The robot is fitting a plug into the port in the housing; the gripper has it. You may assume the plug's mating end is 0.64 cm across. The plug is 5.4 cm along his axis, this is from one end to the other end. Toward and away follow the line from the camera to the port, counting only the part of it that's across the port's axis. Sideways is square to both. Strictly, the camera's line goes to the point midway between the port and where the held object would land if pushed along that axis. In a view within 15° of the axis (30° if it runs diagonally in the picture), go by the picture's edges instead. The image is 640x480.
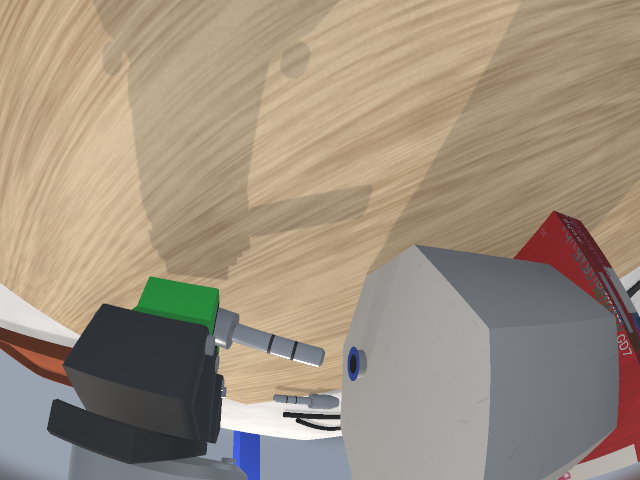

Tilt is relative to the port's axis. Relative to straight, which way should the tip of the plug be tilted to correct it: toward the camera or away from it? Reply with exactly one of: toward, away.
away

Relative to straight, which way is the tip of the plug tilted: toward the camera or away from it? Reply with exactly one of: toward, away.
toward

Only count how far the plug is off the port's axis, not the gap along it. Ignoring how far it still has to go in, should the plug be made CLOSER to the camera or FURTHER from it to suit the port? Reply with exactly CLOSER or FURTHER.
FURTHER

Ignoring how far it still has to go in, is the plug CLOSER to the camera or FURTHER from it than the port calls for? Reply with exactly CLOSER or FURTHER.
CLOSER

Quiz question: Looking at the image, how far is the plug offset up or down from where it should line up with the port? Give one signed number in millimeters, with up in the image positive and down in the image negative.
+2 mm

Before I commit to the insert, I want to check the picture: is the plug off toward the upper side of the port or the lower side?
It's off toward the upper side in the picture.

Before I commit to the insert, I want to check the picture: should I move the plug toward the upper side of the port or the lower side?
Move it toward the lower side in the picture.

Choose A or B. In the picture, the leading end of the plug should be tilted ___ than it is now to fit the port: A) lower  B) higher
B

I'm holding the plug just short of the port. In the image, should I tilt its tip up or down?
Up
